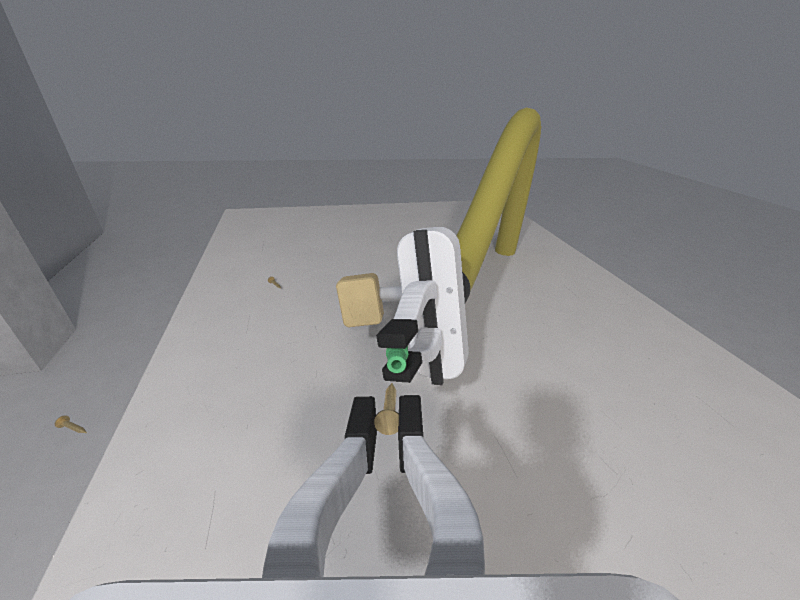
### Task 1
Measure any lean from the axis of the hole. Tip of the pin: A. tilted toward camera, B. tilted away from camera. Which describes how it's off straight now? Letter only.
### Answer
B
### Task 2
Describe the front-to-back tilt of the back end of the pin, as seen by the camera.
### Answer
Leaning toward the camera
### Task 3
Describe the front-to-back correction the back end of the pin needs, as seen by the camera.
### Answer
Leaning away from the camera
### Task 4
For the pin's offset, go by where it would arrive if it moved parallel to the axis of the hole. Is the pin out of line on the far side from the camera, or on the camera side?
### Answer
On the camera side, 4.1 mm.
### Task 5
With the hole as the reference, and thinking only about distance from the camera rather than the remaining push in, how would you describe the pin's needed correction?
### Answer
Further from the camera
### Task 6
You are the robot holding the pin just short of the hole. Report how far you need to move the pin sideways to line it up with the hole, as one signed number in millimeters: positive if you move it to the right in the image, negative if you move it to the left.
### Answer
+1.9 mm
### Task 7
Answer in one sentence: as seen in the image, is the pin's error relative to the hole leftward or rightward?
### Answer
Its error is leftward.
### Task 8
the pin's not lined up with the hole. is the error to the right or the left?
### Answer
to the left
